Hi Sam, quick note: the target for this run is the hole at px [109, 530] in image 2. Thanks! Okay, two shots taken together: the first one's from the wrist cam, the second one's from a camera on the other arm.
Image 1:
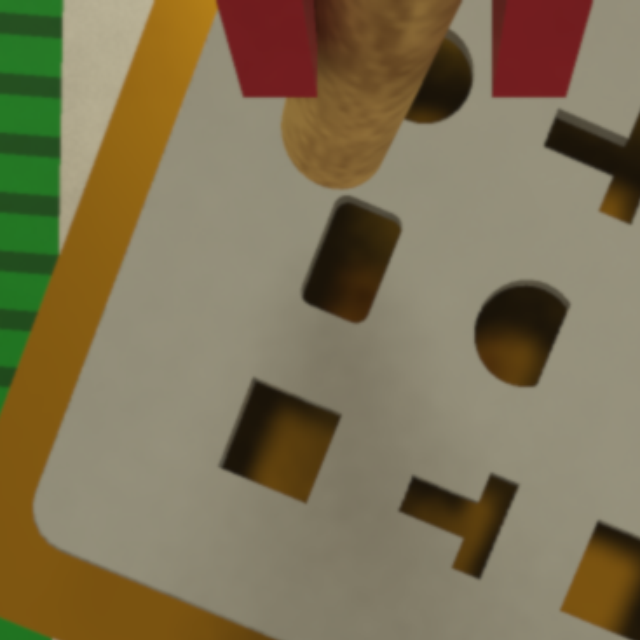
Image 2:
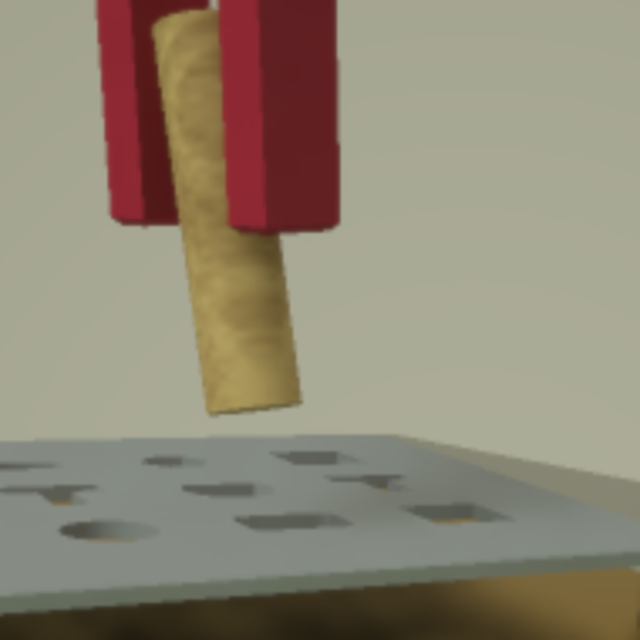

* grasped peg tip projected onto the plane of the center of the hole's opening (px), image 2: (252, 530)
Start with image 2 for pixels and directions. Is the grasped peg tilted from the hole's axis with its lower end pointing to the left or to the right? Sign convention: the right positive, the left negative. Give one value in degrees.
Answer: 8.3
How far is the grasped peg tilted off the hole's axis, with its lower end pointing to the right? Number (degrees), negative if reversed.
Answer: 8.3
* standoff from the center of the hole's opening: 17.6 mm
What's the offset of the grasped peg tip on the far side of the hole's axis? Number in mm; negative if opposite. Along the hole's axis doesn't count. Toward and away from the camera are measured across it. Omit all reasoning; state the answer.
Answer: 2.0
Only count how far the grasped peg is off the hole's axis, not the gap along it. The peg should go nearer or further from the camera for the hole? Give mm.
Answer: Nearer, 2.0 mm.
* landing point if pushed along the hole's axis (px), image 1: (343, 192)
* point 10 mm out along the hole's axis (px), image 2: (109, 460)
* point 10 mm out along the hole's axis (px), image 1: (426, 31)
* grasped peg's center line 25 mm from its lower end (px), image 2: (230, 230)
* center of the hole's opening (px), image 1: (425, 73)
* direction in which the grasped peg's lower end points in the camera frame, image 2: [0.12, 0.99, 0.11]
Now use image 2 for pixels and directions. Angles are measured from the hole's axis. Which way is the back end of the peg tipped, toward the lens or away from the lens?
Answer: Away from the lens
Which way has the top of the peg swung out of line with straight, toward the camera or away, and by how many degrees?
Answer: Away from the camera, 10.9°
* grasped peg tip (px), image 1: (334, 133)
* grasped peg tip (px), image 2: (254, 409)
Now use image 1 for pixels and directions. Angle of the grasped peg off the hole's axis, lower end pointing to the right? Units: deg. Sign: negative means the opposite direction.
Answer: -13.6
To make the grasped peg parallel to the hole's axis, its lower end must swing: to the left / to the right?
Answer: right
